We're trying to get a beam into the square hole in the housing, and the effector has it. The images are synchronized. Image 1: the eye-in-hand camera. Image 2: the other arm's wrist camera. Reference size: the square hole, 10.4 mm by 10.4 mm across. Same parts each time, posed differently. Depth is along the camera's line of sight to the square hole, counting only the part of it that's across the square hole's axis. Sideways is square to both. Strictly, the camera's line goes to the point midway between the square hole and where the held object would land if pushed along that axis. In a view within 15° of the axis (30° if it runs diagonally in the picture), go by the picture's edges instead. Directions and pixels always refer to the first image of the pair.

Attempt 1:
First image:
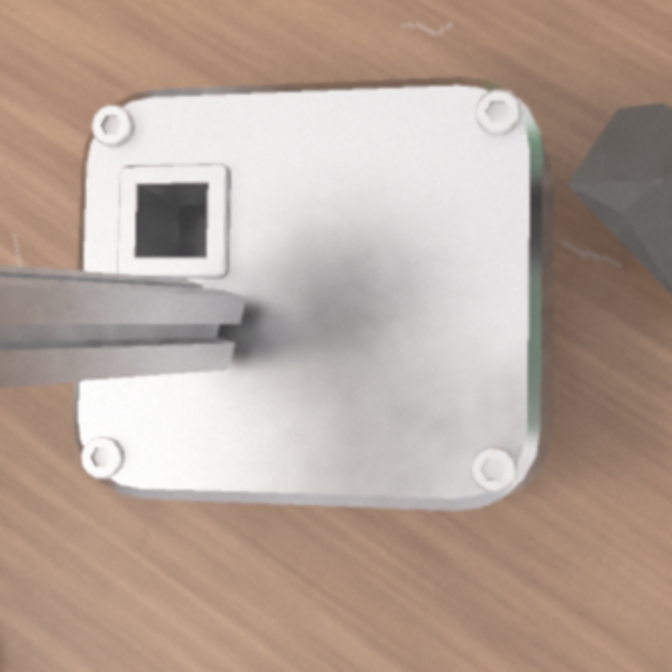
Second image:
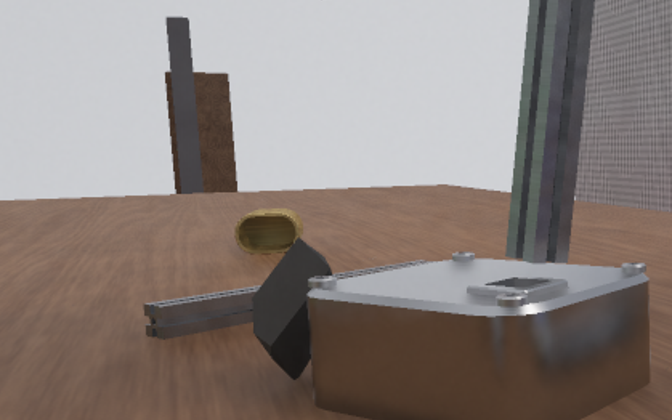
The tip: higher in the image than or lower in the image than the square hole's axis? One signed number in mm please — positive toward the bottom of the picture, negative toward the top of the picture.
11.4
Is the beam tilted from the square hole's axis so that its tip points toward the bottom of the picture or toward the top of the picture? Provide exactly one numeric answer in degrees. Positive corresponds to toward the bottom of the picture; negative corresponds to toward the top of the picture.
-6
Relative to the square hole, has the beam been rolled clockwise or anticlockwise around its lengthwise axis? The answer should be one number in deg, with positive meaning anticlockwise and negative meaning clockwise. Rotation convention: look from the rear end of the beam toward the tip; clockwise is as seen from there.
-15
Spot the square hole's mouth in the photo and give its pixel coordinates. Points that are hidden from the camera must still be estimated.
(171, 220)

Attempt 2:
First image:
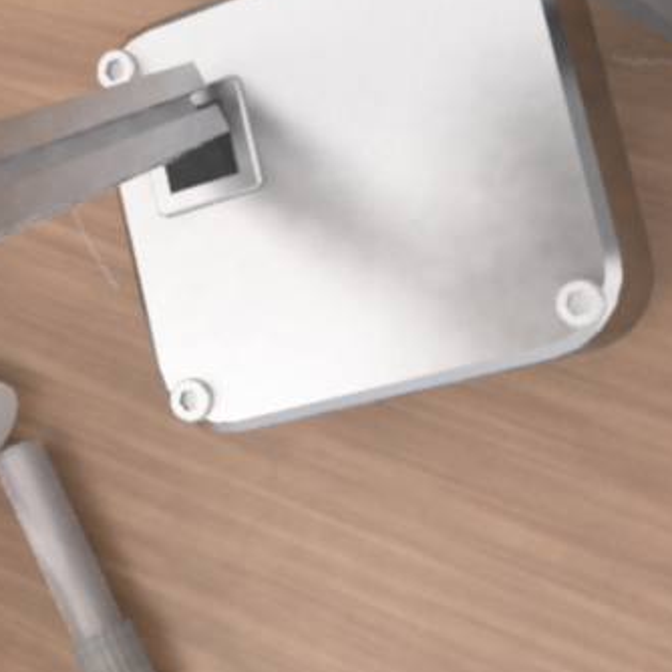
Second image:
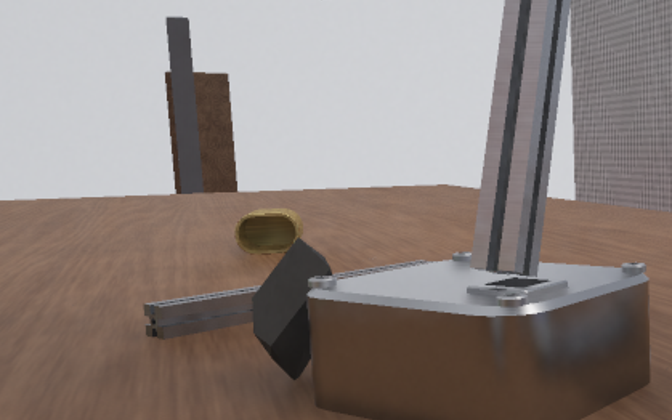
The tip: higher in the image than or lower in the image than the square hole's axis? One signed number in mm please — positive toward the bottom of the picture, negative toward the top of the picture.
-3.8
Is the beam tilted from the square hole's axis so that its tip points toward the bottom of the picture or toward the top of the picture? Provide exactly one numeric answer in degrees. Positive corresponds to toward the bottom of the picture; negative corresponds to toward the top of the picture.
-13
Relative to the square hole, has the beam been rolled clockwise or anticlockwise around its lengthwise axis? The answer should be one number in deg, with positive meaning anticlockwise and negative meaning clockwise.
10
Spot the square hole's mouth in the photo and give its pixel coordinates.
(195, 146)

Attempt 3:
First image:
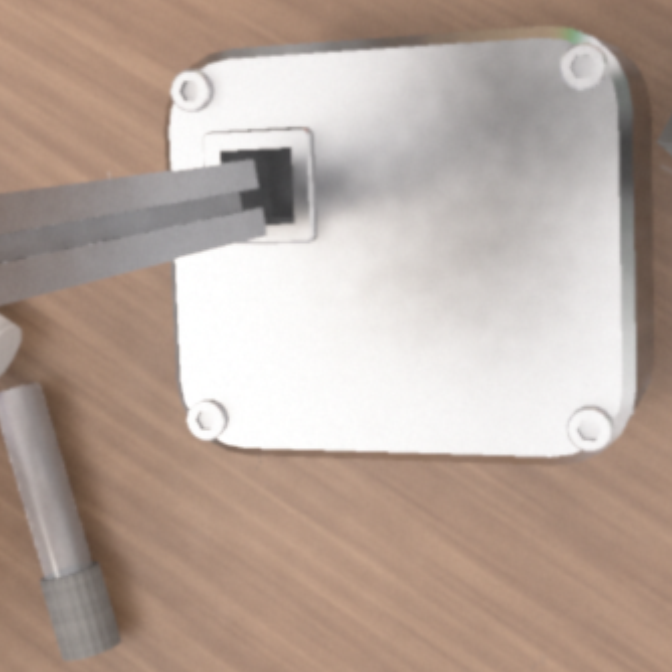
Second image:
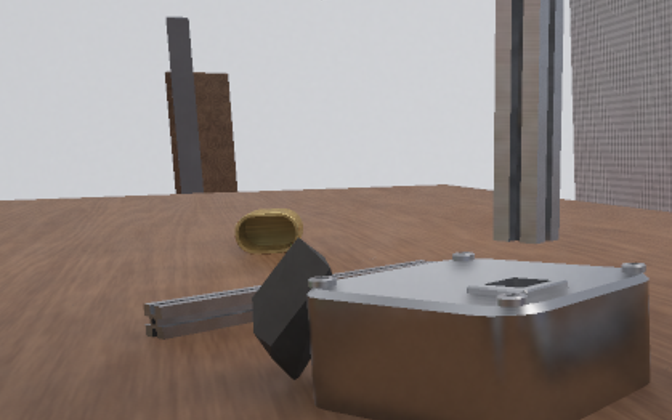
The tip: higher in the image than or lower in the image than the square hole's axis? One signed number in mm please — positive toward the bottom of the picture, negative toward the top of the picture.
1.7
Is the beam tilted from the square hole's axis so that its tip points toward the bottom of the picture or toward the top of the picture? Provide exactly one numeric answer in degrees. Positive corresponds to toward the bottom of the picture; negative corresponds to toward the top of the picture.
-1
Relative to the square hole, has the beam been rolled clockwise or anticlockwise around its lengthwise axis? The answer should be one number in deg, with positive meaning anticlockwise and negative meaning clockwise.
8
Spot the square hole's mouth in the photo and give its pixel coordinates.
(256, 187)

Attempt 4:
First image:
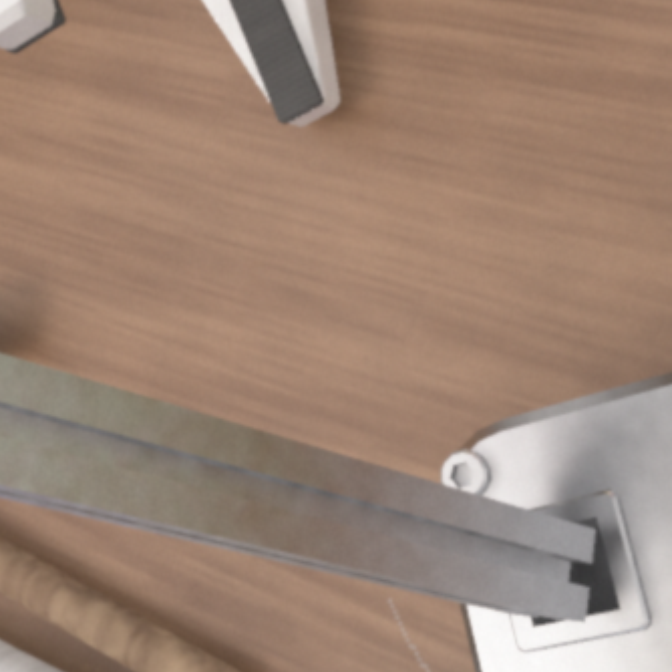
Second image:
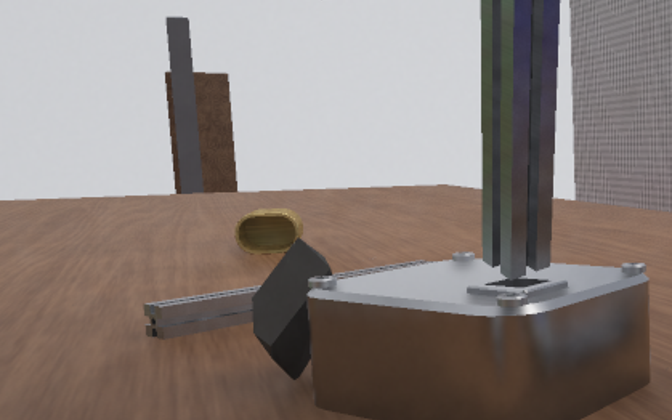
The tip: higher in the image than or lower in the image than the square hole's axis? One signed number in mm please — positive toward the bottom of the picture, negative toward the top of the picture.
-0.1
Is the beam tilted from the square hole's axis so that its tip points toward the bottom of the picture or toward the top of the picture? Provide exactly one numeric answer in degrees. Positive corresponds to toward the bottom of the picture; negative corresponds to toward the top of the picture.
14
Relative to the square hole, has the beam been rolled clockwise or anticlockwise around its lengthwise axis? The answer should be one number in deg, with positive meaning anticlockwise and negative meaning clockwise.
-16
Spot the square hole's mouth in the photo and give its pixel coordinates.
(564, 572)

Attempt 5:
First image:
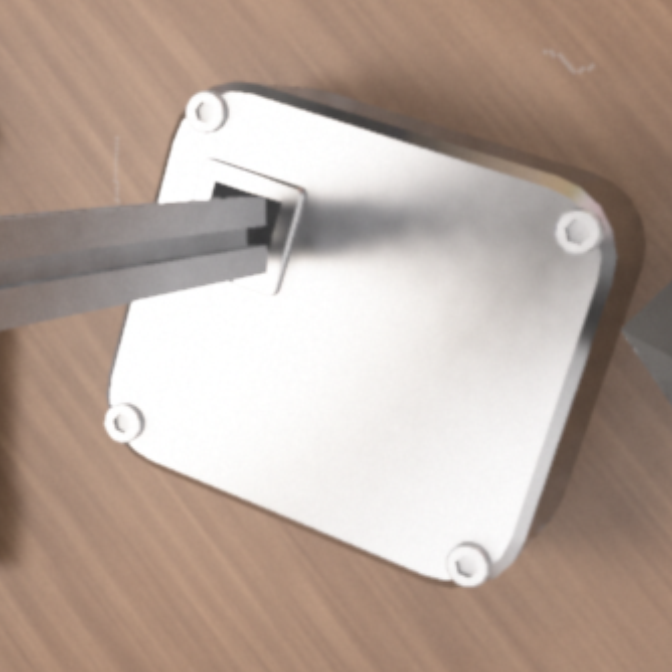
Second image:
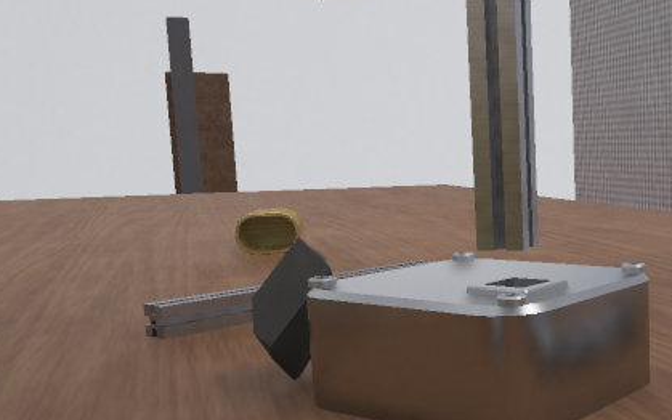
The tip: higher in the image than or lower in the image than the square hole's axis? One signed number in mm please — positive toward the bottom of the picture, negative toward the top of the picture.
1.1
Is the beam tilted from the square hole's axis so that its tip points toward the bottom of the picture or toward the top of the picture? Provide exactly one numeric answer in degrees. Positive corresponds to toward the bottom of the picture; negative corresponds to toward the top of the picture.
0
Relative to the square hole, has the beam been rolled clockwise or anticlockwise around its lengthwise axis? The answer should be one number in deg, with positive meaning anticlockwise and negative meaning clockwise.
19
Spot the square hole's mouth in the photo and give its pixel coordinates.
(237, 227)

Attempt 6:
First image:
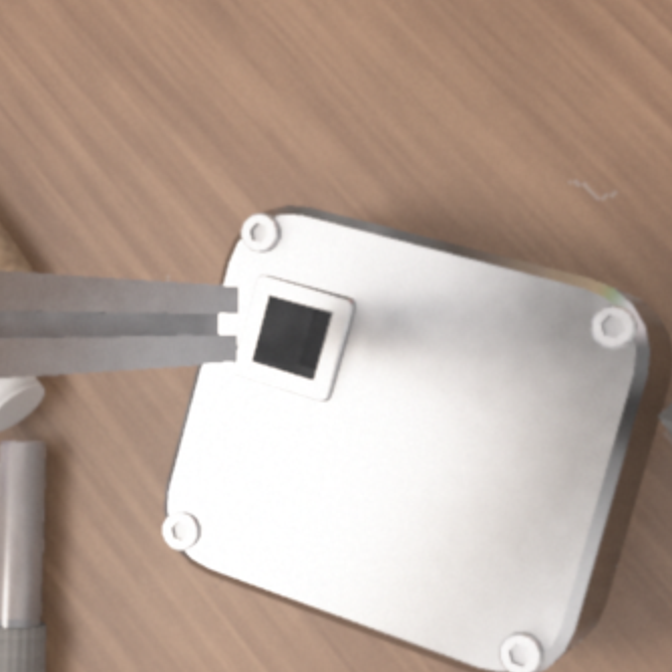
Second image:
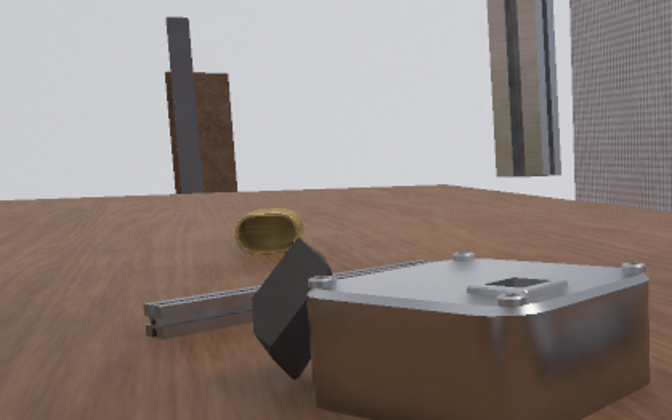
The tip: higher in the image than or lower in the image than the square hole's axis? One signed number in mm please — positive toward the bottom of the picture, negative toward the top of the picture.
-0.6
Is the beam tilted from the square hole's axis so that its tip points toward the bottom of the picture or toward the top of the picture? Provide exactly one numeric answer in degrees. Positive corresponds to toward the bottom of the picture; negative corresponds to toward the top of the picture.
-2
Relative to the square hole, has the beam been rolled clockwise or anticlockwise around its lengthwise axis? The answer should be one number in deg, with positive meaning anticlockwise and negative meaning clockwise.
14
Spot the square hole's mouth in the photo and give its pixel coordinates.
(291, 337)
